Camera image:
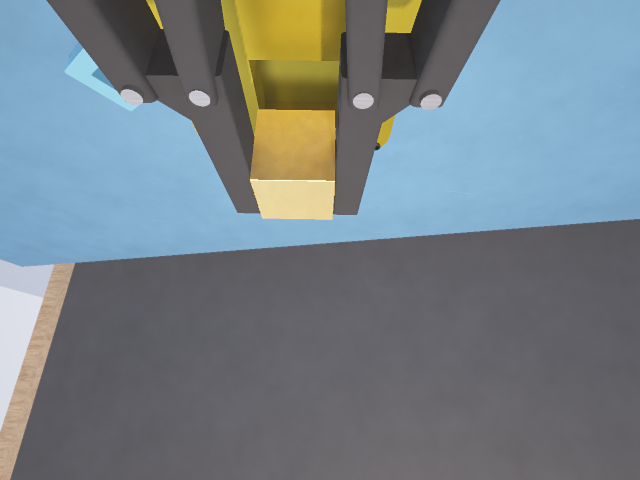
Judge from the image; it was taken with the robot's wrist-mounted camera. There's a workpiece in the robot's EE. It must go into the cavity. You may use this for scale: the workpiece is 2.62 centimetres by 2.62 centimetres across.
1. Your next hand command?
It's lined up and straight, so push it straight in.
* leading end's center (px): (298, 135)
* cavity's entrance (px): (300, 97)
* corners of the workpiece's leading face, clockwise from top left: (257, 109), (335, 110), (332, 157), (267, 156)
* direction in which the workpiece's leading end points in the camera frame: [0.01, -0.92, 0.40]
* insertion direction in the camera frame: [0.01, -0.92, 0.40]
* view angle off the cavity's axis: 46°
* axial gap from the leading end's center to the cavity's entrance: 17.2 mm
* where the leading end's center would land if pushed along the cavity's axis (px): (300, 99)
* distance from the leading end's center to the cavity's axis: 1.1 mm
